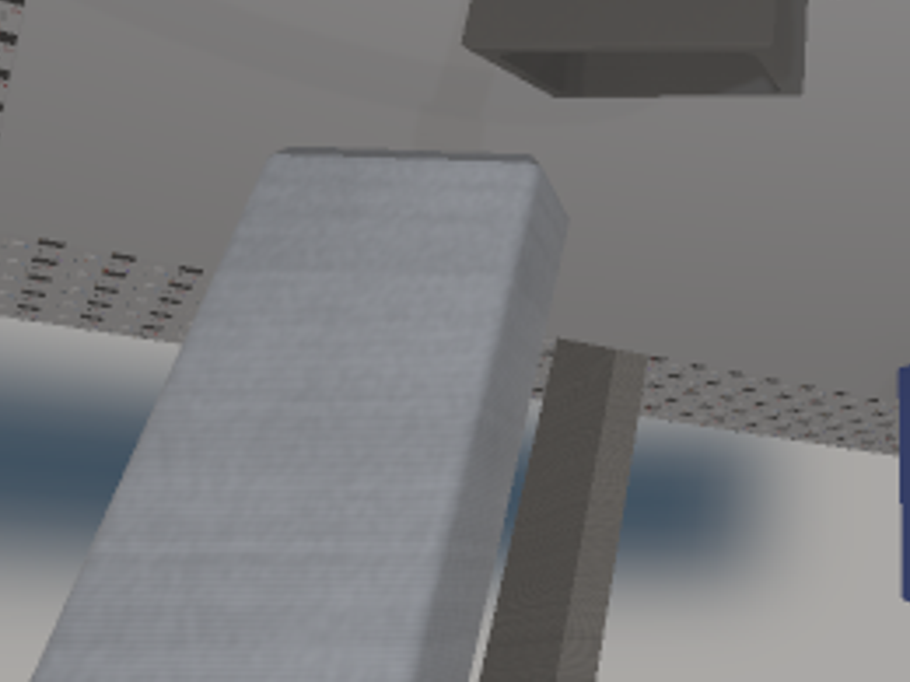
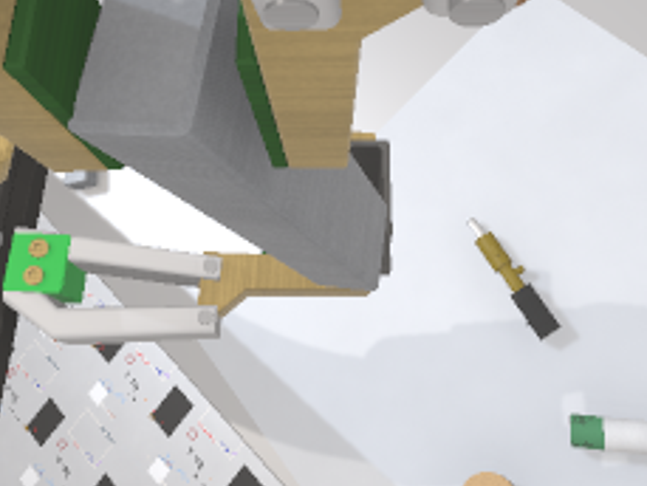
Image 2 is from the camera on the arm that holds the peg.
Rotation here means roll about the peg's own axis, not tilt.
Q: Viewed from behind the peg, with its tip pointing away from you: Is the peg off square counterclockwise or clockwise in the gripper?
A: clockwise
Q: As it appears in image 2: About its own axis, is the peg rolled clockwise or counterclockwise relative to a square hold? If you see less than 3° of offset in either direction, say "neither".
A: clockwise
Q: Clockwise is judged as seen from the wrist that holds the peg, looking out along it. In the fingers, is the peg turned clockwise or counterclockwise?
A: clockwise
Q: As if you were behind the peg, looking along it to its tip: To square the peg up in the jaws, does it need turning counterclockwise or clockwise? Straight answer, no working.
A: counterclockwise
